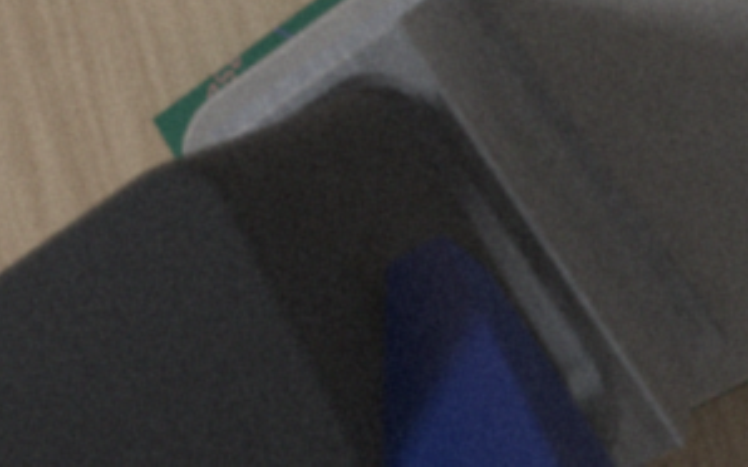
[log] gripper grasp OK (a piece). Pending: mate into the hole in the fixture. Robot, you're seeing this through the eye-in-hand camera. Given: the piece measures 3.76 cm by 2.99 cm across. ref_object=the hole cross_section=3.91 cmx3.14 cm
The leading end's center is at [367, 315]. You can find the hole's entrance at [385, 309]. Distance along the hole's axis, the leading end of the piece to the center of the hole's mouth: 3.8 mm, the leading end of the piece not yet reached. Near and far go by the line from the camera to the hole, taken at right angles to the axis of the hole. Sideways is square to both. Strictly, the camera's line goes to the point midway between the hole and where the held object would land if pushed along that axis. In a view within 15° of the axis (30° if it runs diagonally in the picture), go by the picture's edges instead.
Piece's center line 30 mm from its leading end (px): [247, 430]
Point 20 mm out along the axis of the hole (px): [311, 414]
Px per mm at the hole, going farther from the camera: 8.5
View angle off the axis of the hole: 32°
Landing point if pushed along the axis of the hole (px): [379, 298]
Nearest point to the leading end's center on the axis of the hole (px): [372, 326]

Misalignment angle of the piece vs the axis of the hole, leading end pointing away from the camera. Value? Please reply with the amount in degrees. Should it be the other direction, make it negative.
9
